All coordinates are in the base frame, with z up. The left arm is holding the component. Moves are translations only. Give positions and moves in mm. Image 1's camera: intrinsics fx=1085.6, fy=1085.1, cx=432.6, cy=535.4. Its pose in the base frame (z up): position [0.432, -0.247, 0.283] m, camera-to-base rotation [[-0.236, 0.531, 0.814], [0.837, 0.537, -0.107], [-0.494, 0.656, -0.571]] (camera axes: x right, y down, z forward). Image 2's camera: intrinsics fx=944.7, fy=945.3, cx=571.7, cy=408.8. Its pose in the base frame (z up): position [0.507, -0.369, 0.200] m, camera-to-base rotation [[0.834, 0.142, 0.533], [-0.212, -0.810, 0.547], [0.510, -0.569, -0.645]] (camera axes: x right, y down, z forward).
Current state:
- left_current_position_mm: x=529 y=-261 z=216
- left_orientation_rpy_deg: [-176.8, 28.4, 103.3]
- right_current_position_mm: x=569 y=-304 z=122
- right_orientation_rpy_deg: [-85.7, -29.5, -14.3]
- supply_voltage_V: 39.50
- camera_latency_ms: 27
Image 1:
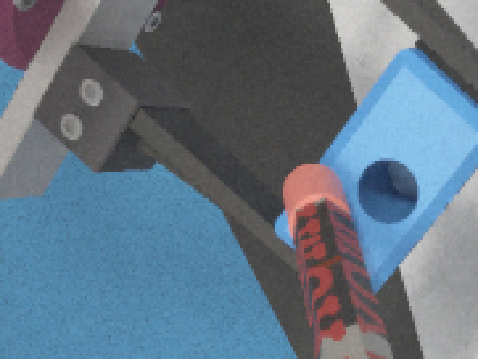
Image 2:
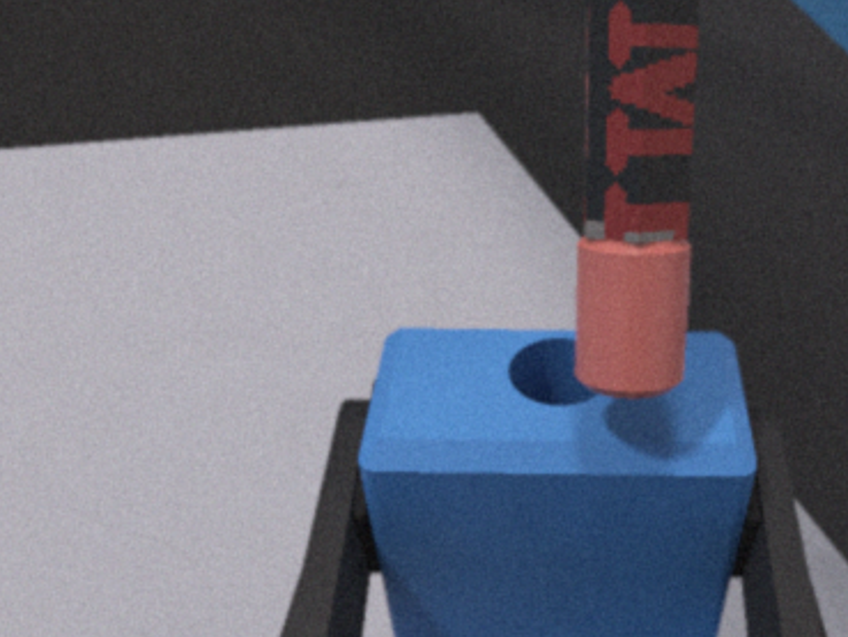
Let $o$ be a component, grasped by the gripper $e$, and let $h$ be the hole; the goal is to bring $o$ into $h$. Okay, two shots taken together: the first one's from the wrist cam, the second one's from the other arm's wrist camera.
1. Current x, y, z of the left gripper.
x=529 y=-261 z=216
